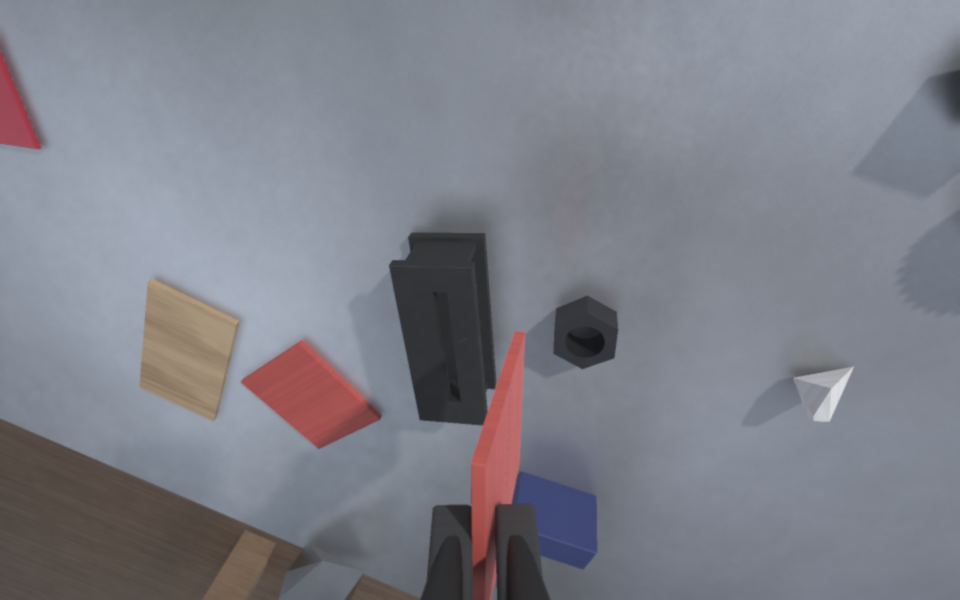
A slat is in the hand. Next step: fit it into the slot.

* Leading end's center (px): (517, 401)
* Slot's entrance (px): (447, 350)
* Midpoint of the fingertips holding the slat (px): (483, 518)
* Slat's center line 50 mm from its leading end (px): (488, 516)
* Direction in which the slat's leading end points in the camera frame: [0.21, -0.42, 0.88]
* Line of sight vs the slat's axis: 36°
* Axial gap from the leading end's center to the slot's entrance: 30.9 mm
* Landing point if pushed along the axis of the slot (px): (526, 346)
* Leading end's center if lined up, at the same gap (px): (427, 404)
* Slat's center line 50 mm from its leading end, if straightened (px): (494, 537)

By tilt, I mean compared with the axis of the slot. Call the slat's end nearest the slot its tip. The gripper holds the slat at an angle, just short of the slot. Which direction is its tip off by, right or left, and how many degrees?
Right, 4 degrees

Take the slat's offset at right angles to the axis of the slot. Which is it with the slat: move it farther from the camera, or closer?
Move it farther from the camera, 13.3 mm.

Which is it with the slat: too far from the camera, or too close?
Too close to the camera, 13.3 mm.

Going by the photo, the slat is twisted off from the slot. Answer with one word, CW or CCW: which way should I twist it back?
CCW

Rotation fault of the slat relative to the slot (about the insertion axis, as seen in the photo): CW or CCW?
CW

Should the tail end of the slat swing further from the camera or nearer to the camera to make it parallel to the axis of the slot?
Further

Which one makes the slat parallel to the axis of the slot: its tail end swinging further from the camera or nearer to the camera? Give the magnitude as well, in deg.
Further, 8°

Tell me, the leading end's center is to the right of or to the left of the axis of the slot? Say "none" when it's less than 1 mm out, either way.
Right

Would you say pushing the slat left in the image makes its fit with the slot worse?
No
